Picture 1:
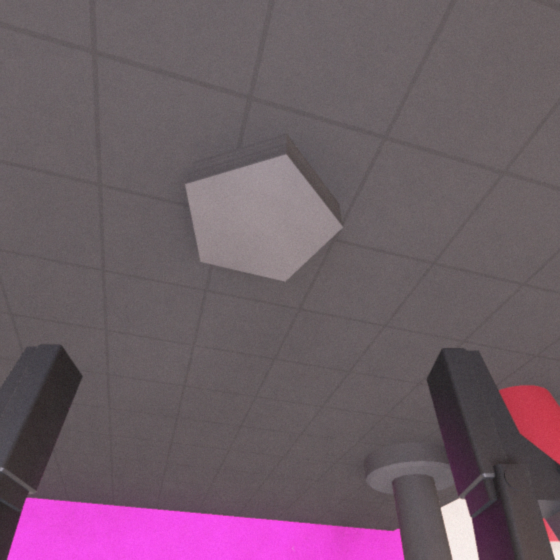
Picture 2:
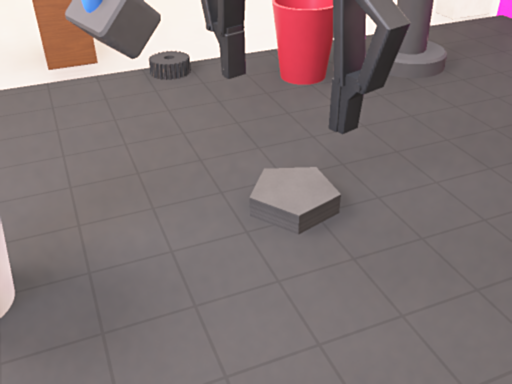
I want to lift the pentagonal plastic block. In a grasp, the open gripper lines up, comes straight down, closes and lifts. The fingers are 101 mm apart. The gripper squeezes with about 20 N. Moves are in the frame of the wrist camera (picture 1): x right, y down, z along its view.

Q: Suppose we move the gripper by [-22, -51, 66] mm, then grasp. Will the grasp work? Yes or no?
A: No

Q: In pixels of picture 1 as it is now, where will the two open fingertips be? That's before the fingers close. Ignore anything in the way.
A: [101, 217] and [327, 218]

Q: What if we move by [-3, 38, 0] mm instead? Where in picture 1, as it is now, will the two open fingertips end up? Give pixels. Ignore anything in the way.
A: [61, 495] and [420, 500]

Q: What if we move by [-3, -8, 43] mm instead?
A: [123, 317] and [383, 319]

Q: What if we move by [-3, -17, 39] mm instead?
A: [118, 296] and [385, 298]
